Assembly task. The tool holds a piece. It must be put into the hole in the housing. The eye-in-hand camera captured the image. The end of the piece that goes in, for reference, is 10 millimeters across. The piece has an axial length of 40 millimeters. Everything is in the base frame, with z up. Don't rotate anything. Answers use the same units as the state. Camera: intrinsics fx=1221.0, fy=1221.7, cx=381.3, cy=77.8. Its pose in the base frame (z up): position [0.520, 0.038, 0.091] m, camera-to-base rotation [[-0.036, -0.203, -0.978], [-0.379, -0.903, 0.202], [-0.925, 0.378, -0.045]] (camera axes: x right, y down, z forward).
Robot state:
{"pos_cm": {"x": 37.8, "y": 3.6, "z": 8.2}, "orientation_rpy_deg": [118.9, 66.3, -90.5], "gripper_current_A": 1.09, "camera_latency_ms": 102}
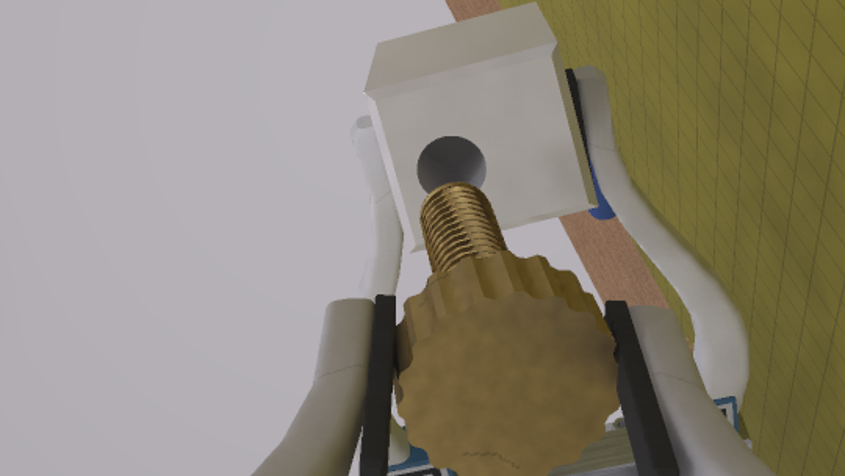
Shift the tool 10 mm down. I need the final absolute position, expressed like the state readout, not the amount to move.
{"x": 37.8, "y": 3.6, "z": 7.2}
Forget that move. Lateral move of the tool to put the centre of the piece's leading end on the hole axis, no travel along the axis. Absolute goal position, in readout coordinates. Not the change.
{"x": 37.7, "y": 3.4, "z": 8.3}
